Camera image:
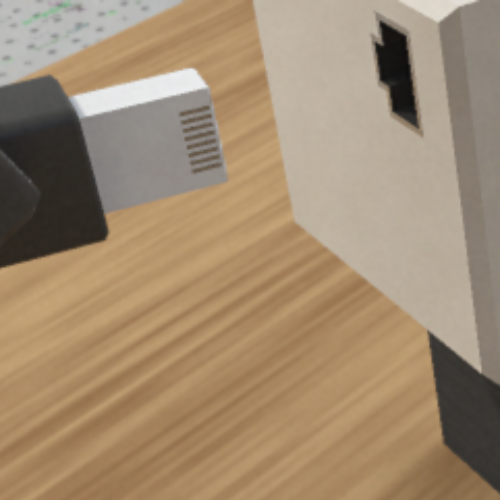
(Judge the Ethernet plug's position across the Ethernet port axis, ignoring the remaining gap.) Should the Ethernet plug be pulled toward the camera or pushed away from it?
pulled
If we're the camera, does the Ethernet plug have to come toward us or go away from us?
toward us
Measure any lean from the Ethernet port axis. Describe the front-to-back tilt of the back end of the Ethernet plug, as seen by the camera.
Leaning away from the camera
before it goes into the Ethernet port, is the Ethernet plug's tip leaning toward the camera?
yes
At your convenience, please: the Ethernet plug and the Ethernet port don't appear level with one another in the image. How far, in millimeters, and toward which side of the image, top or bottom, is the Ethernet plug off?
Toward the top, 0.9 mm
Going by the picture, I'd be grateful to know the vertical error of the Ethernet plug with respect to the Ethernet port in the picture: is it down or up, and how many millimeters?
Up, 0.9 mm
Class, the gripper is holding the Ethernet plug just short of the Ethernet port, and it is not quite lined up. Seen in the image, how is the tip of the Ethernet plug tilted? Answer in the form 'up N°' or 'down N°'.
down 3°
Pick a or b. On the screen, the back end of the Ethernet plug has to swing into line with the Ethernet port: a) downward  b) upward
a
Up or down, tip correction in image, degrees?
Up 3°
